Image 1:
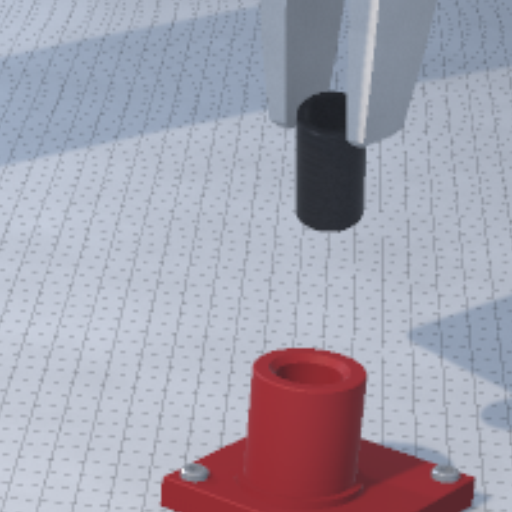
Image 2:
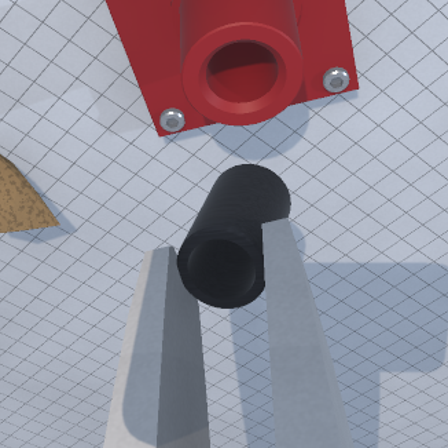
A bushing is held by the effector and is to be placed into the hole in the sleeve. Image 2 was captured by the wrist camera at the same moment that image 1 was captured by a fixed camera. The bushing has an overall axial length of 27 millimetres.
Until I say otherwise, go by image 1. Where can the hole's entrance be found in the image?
(310, 368)
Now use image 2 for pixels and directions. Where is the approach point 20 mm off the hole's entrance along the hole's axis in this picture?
(248, 136)
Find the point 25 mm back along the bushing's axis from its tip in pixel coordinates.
(224, 263)
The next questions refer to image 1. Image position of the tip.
(329, 209)
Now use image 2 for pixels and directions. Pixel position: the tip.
(250, 201)
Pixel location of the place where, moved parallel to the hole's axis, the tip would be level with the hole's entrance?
(239, 79)
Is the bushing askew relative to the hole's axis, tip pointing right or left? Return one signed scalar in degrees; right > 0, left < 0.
12
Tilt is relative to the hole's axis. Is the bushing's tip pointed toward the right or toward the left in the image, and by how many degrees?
Toward the right, 12°
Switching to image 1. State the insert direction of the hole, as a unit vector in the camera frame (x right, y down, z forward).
[-0.05, 0.86, 0.51]
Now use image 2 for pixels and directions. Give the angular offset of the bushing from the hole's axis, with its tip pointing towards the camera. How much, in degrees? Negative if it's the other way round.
-20
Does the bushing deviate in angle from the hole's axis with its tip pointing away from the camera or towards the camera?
away
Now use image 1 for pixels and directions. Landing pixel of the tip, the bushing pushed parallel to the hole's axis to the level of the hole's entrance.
(313, 369)
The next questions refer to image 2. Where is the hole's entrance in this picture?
(242, 77)
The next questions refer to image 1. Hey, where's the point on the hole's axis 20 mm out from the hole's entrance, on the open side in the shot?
(318, 288)
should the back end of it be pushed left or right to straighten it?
right
